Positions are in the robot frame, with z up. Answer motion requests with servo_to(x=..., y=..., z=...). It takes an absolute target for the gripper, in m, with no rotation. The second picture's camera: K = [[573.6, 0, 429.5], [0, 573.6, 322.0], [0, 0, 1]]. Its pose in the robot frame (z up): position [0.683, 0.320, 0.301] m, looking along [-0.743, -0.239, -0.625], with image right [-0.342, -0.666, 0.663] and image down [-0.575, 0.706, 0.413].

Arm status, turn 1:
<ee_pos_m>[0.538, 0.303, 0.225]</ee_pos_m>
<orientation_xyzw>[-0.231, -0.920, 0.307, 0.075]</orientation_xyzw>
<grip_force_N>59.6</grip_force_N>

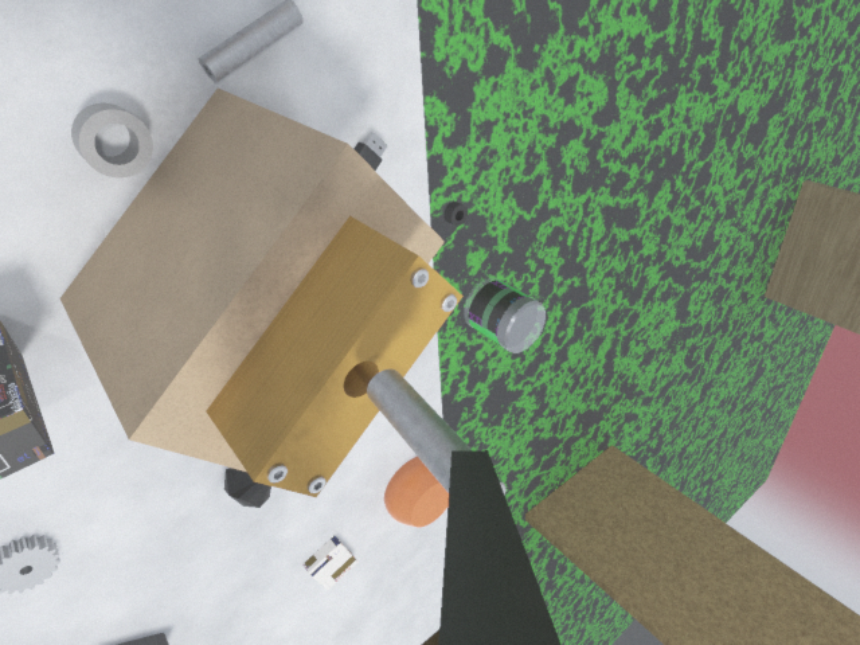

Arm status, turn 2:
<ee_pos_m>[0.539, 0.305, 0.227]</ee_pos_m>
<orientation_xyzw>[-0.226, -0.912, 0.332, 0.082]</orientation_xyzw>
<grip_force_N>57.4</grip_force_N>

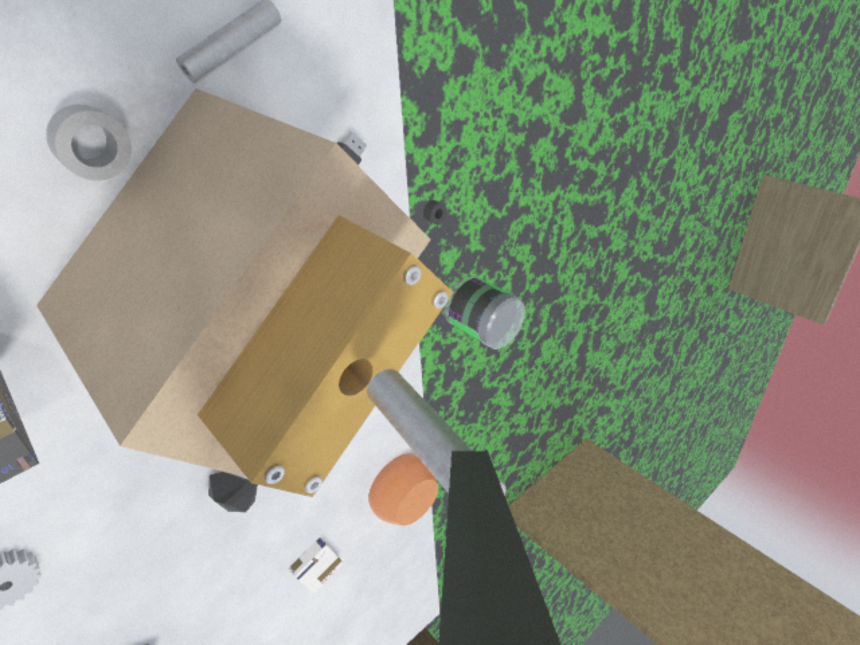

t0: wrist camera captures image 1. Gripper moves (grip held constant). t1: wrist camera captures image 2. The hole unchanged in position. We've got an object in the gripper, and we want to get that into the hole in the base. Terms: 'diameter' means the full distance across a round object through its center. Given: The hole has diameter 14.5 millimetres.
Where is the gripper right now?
[0.539, 0.305, 0.227]
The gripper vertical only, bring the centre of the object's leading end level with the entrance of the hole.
servo_to(x=0.539, y=0.305, z=0.211)
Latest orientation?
[-0.226, -0.912, 0.332, 0.082]
